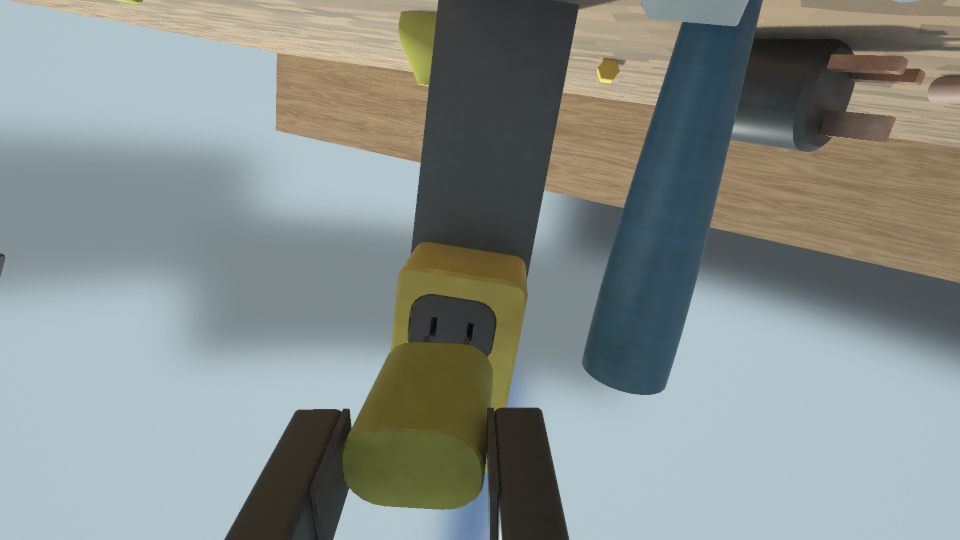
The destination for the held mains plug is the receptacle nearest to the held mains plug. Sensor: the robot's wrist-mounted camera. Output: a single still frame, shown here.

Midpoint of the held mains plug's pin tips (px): [447, 345]
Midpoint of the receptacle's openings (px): [451, 329]
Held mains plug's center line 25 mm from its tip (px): [434, 389]
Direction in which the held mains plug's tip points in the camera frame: [0.08, -0.34, 0.94]
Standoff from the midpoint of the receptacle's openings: 13.3 mm
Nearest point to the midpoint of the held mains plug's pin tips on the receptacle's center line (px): [446, 347]
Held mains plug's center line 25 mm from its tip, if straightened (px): [436, 386]
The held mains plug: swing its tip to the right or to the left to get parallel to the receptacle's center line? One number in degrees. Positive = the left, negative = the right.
0.5
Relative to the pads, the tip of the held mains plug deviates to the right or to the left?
Right
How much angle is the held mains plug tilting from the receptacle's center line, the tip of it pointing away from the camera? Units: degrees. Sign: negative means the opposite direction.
-2.2
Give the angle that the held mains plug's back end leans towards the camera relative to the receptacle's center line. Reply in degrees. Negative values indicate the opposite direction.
-2.2
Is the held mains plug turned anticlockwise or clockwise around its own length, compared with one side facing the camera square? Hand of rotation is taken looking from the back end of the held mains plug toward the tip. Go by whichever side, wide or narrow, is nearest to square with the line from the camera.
Anticlockwise
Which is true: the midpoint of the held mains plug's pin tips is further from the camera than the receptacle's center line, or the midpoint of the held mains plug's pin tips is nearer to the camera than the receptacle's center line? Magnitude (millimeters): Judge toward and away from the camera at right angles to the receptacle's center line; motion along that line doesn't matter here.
0.8 mm nearer
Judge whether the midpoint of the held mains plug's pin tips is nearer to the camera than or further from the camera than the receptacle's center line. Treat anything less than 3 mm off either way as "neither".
neither
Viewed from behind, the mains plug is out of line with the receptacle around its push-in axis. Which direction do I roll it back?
Clockwise
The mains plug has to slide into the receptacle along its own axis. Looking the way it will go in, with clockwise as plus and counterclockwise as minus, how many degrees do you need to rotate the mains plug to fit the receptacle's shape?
+8.4°
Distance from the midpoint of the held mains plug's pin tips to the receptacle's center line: 0.8 mm
